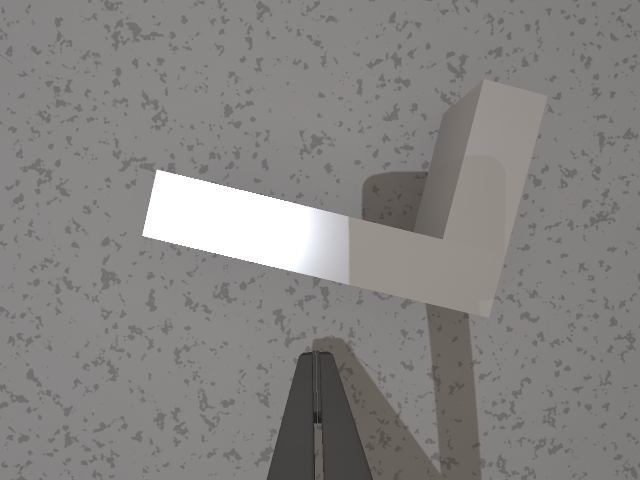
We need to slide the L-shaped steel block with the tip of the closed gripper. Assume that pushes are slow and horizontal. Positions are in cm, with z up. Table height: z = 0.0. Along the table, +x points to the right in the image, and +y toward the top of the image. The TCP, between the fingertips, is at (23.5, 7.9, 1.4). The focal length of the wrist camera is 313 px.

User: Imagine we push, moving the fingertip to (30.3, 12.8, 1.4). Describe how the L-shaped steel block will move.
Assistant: It slides, and turns counterclockwise by about 20° (seen from above).

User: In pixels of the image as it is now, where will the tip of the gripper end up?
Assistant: (494, 230)

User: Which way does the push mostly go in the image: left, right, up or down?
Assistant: right

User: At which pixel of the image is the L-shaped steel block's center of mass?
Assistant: (370, 221)

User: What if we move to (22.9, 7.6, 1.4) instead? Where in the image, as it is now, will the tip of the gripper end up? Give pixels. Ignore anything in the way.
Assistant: (298, 365)

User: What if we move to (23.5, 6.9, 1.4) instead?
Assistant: (316, 384)

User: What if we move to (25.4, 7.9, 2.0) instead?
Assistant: (367, 363)
